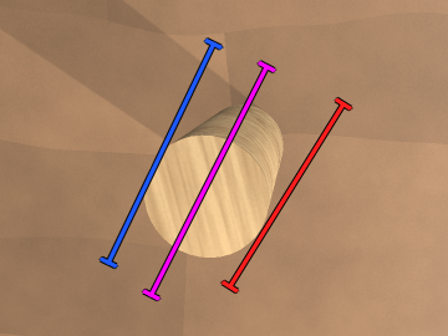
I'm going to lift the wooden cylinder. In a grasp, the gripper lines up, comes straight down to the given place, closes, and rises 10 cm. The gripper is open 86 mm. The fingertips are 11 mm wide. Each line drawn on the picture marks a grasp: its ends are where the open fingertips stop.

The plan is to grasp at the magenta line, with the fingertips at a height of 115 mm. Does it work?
Yes.
